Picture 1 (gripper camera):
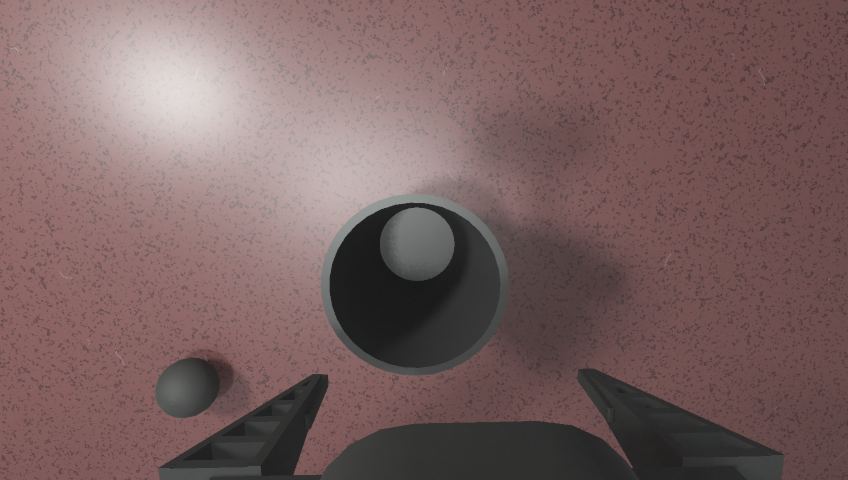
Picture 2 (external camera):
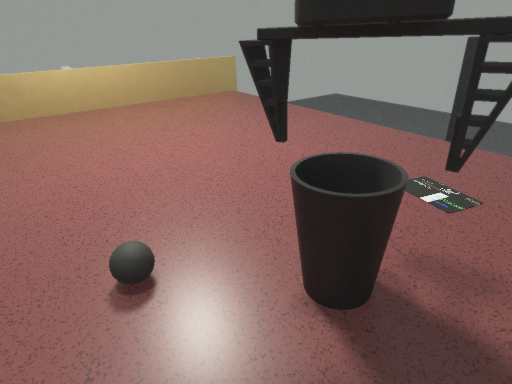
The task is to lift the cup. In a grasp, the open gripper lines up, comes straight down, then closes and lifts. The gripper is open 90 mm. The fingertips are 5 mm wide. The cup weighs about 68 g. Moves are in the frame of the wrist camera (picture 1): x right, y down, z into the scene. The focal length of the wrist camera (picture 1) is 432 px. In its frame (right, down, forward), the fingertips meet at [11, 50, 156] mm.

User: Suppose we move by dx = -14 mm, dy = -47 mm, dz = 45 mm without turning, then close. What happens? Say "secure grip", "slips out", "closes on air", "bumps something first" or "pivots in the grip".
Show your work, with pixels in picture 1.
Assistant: Open fingertips: [319, 247] and [512, 243]
Their height above the table: 68 mm
Way in: clear.
The fingers overlap it by 30 mm from their tips.
Width at the pads: 70 mm
Once gripped, the pads press on it about 10° from head-on.
Weight: about 68 g
Center of mass: [416, 260], 13 mm horizontally from the middle of where it's gripped
The pads can hold that.
Answer: secure grip
